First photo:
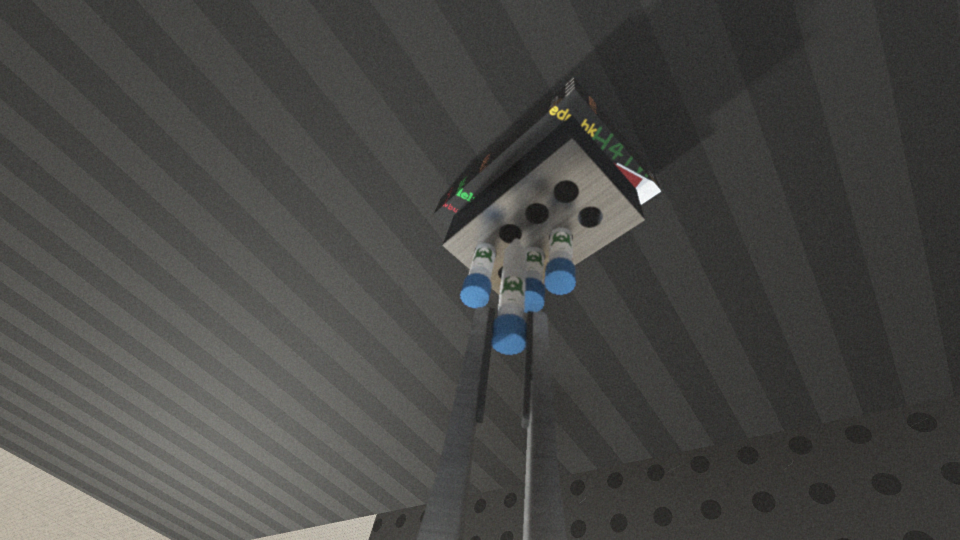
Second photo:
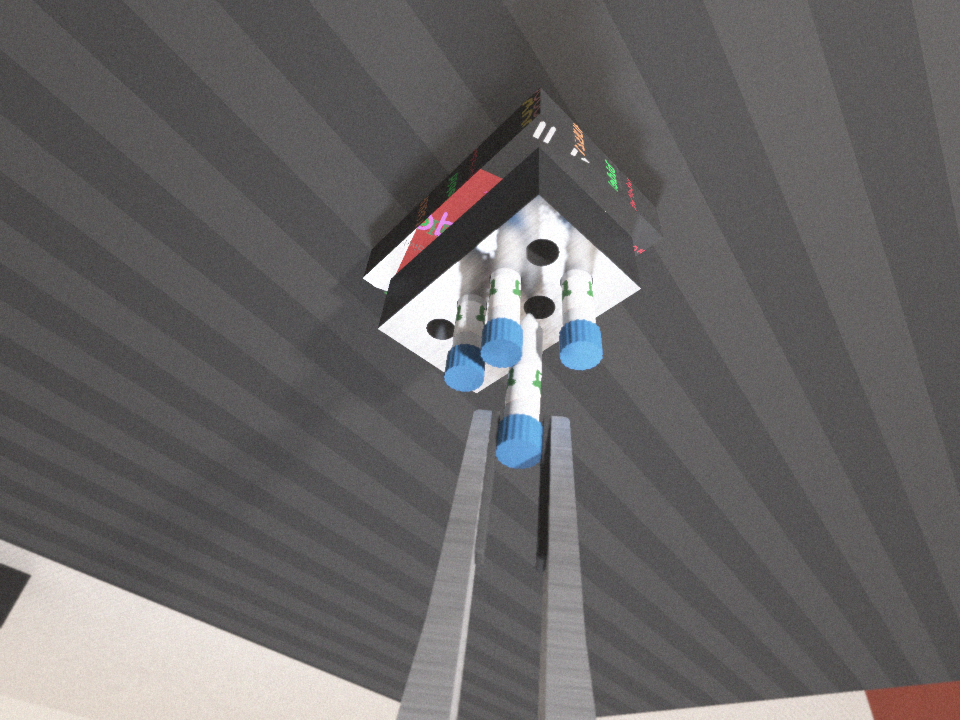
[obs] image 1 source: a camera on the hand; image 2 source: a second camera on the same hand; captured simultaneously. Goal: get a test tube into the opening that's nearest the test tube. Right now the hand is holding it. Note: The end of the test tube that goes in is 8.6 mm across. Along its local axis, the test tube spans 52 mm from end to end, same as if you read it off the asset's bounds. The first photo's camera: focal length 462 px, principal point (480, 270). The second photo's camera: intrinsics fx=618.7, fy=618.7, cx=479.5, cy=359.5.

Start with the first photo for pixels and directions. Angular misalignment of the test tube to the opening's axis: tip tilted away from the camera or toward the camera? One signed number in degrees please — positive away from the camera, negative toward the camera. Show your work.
Tip at (516, 240)
50 mm back along its center line: (508, 339)
If it were straight, that would be at (502, 329)
The difference has a component of 9.3 px away from the camera
At about 2.28 px/mm, that's 9.3 / 2.28 = 4.1 mm
Its back end leans asin(4.1 / 50) = 5° that way, so its tip points toward the camera
So: -5
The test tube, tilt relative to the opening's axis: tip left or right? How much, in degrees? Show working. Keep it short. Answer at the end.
Tip at (516, 240)
50 mm back along its center line: (508, 339)
If it were straight, that would be at (502, 329)
The difference has a component of 7.9 px right
At about 3.21 px/mm, that's 7.9 / 3.21 = 2.5 mm
Its back end leans asin(2.5 / 50) = 3° that way, so its tip points left
So: 3° left
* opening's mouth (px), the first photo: (510, 233)
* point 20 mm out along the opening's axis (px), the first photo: (505, 263)
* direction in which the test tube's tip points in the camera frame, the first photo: [0.11, -0.67, 0.74]
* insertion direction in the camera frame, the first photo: [0.15, -0.60, 0.79]
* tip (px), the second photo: (529, 316)
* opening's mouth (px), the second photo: (539, 307)
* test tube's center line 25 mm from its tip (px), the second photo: (524, 374)
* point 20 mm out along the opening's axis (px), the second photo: (539, 356)
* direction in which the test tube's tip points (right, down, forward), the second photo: [0.11, -0.67, 0.74]
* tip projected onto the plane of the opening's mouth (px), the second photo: (529, 306)
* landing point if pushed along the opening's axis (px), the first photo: (517, 235)
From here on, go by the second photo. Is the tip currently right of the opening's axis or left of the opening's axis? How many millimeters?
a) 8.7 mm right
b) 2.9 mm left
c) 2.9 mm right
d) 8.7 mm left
b
